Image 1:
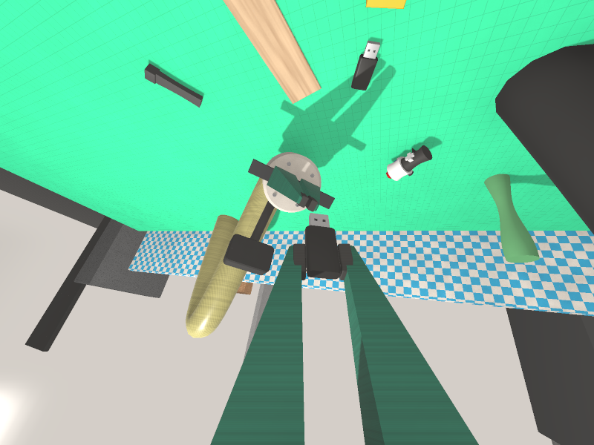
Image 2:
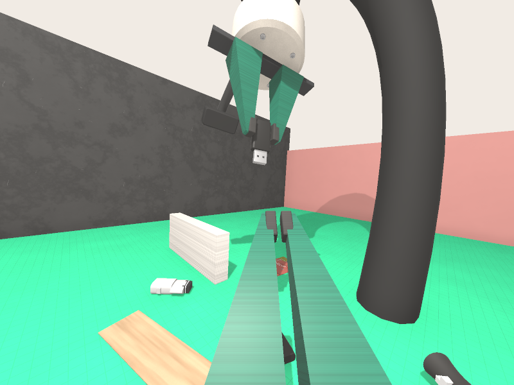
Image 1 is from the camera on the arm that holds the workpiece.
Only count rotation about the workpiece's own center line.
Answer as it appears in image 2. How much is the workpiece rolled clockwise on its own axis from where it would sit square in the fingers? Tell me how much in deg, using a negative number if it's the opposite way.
-11
